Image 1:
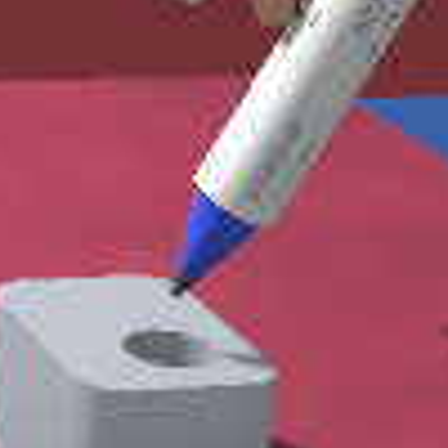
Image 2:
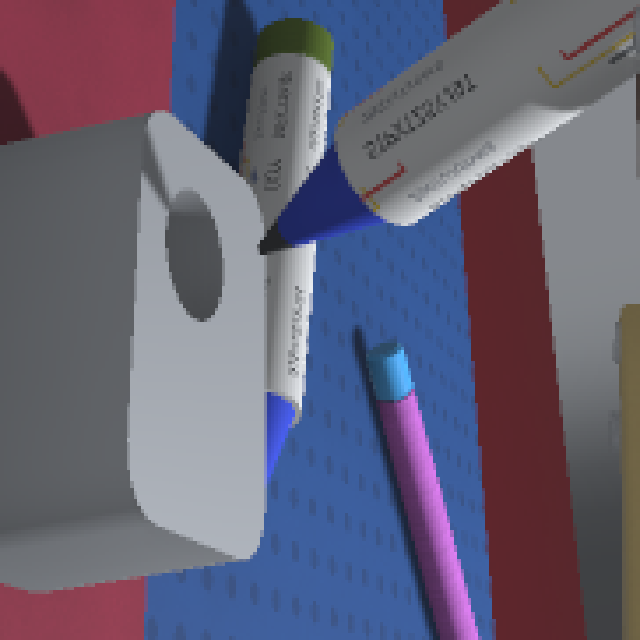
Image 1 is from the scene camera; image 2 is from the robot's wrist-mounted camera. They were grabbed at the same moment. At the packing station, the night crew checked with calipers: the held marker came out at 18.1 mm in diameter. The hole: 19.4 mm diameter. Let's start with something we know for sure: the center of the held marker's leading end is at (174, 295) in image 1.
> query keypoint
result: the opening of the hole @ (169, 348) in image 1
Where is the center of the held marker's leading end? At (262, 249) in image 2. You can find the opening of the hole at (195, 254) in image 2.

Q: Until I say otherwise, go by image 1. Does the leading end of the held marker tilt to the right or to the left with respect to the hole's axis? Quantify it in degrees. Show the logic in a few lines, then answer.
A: Leading end at (174, 295)
50 mm back along its center line: (300, 94)
If it were straight, that would be at (196, 60)
The difference has a component of 107.3 px to the right
At about 5.1 px/mm, that's 107.3 / 5.1 = 21.0 mm
Its back end leans asin(21.0 / 50) = 25° that way, so its leading end points to the left
Answer: Left, 25°
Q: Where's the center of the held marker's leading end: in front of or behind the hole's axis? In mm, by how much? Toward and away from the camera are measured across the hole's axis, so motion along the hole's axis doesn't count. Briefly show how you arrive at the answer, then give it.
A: Image 1: leading end at (174, 295), hole at (169, 348)
Image 2: leading end at (262, 249), hole at (195, 254)
Let g be the gap along the axis, d the offset away from image 1's camera, and s the offset to the right in image 1
s ≈ -0.1 mm
In image 1 it looks 10.8 mm out along the axis: 0.93 g + 0.37 d = 10.8
In image 2 it looks 9.5 mm out along the axis: 0.91 g - 0.32 d - 0.26 s = 9.5
Solving: g = 11.0 mm, d = 1.6 mm
Answer: Behind, 1.6 mm
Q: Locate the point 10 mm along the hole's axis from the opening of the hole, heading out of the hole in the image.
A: (174, 302)
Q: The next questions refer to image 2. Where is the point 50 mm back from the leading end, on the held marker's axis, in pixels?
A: (519, 71)
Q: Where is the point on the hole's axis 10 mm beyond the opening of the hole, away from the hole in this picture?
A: (258, 241)
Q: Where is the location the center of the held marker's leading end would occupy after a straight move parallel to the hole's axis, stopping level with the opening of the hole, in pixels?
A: (193, 263)
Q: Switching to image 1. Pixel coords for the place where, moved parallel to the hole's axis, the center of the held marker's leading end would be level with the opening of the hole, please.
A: (169, 345)
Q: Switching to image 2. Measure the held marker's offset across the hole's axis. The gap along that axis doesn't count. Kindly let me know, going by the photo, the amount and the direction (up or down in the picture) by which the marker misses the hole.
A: Down, 1.2 mm
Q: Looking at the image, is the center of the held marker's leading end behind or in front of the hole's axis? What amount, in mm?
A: In front, 1.3 mm
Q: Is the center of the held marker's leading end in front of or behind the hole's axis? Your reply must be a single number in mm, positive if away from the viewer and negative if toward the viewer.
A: -1.3
